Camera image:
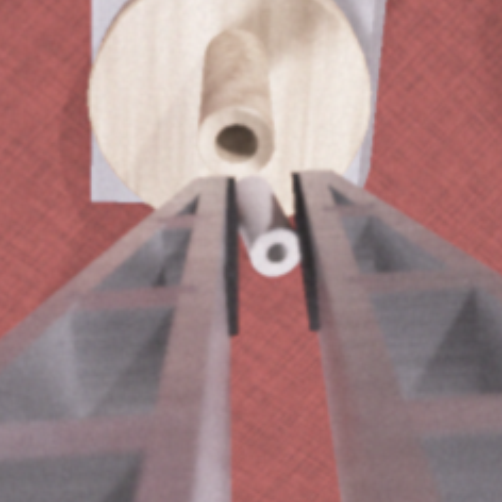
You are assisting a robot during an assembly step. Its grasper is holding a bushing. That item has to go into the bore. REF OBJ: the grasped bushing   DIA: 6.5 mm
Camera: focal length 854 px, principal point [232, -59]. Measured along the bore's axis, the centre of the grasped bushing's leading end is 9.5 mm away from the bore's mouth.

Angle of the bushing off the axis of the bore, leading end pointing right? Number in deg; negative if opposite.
-12.4
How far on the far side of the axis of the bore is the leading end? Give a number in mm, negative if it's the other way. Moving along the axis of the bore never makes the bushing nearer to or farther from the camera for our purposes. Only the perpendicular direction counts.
3.1
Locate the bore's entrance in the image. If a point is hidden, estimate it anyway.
[236, 144]
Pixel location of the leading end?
[250, 196]
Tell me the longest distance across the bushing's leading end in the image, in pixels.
46
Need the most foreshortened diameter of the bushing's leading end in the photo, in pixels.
40
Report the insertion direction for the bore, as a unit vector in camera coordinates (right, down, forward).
[0.00, -0.25, 0.97]
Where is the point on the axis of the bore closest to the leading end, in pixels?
[236, 176]
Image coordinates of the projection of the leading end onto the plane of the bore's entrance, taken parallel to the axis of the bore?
[249, 162]
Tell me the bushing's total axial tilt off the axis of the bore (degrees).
12.4
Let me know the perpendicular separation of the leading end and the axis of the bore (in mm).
3.6
